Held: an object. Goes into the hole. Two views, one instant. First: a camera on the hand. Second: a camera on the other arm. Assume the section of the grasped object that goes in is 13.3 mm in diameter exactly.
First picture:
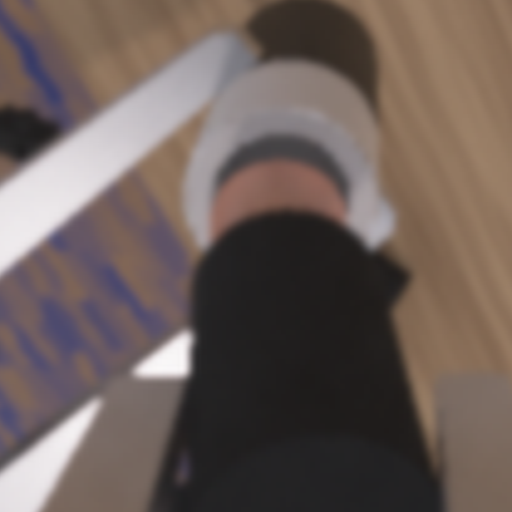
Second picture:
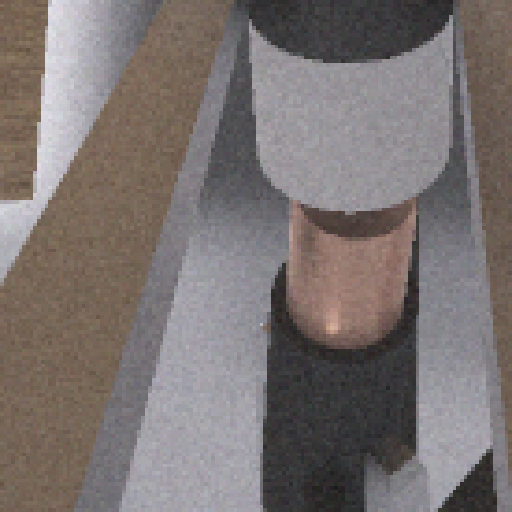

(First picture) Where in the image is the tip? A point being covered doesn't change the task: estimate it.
(277, 222)

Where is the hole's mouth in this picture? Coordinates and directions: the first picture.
(281, 201)

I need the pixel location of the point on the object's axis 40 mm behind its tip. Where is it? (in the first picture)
(305, 444)

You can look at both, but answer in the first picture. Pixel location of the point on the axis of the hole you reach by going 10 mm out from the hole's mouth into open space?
(275, 238)

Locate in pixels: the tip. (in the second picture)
(356, 190)

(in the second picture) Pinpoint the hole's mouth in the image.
(354, 144)

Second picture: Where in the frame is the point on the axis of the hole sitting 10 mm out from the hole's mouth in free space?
(356, 219)

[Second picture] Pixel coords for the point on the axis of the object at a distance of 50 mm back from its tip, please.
(327, 473)

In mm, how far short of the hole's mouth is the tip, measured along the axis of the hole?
6.2 mm

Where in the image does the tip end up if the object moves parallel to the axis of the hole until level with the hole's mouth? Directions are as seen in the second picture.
(354, 144)

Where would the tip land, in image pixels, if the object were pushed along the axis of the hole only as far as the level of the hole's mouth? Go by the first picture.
(281, 200)

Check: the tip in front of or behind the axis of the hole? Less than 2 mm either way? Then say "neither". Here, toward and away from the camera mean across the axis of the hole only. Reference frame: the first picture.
neither

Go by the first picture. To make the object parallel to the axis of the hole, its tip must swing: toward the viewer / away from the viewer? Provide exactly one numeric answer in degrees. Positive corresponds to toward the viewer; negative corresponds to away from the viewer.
-0.3
